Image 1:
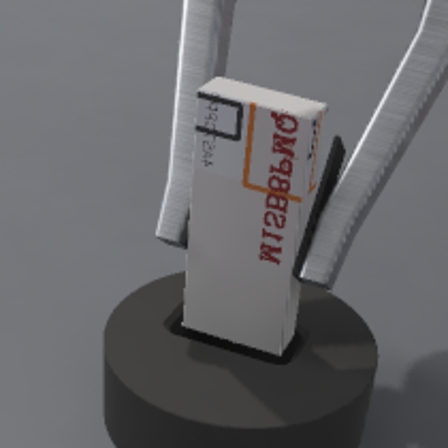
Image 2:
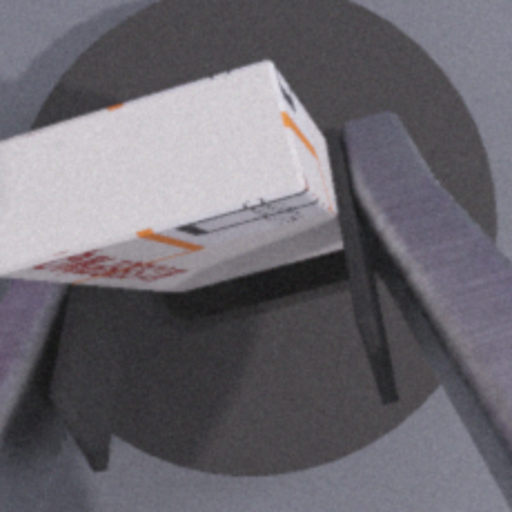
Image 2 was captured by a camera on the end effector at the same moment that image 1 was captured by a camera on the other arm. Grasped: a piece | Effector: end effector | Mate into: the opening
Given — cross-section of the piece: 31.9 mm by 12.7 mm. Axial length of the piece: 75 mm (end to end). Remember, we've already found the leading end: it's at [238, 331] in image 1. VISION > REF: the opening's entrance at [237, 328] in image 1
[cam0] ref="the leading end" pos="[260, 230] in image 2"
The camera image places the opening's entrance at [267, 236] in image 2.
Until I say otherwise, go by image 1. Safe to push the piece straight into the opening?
Yes. It's lined up and straight, so slide it straight in.
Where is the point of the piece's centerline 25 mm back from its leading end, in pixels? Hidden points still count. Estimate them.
[246, 261]
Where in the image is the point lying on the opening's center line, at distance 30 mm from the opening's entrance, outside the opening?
[245, 244]
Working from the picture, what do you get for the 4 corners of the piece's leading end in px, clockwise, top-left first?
[200, 307], [292, 335], [279, 355], [184, 326]
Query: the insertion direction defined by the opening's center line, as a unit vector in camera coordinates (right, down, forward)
[-0.15, 0.83, 0.54]
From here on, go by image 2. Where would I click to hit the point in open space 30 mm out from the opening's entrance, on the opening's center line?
[233, 221]
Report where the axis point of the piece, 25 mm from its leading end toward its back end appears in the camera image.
[230, 217]
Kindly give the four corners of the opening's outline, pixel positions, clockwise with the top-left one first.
[140, 209], [367, 145], [400, 264], [168, 326]
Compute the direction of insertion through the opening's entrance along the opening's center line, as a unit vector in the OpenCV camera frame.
[0.19, 0.15, 0.97]
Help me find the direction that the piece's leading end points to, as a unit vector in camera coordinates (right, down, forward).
[0.20, 0.14, 0.97]
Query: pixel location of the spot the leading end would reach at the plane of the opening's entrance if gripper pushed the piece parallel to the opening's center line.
[260, 230]
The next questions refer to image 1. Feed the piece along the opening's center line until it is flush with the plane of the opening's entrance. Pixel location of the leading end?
[238, 331]
